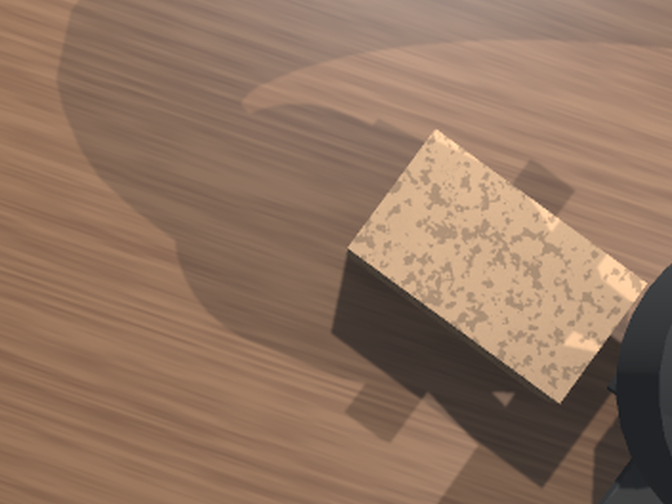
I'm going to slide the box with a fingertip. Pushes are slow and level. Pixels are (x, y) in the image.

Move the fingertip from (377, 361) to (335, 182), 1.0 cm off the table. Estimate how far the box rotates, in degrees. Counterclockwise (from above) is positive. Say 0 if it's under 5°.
-25

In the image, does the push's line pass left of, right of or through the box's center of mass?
Left of it

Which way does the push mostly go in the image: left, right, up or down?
up
